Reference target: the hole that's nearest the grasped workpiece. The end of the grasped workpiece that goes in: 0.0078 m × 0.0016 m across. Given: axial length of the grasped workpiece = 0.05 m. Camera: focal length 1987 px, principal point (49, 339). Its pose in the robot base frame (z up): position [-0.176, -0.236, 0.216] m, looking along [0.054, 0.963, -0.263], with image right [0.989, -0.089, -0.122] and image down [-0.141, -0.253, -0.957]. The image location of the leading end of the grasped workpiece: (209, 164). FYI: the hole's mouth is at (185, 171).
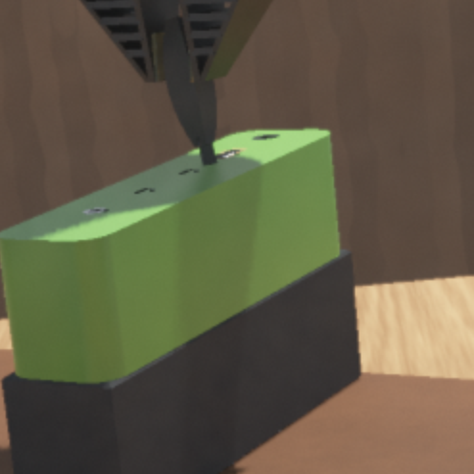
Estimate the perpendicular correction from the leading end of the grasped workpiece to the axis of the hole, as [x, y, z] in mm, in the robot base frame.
[-8.5, -3.0, 0.0]
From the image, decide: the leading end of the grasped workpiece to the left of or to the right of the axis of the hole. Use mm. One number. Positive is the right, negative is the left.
7.9
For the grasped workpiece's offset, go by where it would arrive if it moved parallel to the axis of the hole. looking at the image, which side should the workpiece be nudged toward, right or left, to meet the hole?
left
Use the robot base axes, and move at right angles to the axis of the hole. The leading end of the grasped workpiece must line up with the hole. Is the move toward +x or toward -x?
-x
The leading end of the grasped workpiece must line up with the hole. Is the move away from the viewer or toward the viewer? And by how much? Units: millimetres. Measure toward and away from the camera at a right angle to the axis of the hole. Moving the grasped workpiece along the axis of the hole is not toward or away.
Unclear from this view: probably between 16.0 mm toward and 2.0 mm toward. I'd look again from closer, or from another side.
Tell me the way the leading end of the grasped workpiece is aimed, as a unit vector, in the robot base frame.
[0.09, -0.25, -0.96]
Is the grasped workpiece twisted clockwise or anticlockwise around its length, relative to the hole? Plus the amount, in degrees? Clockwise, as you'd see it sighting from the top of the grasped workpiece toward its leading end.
Hard to tell from this view: probably between 12 degrees clockwise and 26 degrees anticlockwise. I'd look again from closer, or from another side.
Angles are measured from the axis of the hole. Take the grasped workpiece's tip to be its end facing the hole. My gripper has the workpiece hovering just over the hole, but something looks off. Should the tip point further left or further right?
Further left.
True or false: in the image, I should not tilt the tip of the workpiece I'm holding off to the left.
False
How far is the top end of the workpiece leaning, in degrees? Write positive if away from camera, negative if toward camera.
+14°
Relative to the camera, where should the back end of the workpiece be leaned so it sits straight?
Toward the camera
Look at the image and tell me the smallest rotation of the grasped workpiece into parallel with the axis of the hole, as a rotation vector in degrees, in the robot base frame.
[14, 5, 0]
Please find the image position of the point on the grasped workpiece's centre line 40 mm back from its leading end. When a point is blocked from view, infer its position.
(181, 46)
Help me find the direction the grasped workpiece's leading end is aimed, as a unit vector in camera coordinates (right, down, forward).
[0.23, 0.97, 0.02]
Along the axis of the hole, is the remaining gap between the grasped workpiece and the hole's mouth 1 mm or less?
yes
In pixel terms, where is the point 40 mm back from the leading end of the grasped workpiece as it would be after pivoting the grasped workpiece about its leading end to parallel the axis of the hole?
(196, 44)
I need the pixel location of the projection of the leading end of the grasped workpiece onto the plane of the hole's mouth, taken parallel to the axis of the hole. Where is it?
(209, 166)
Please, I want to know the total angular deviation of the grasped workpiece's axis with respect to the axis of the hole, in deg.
15 degrees
